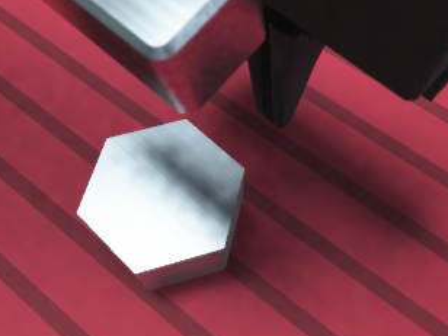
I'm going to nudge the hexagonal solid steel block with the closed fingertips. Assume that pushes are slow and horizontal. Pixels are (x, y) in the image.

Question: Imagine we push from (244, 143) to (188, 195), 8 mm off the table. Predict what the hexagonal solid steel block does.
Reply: It slides along with almost no turn.
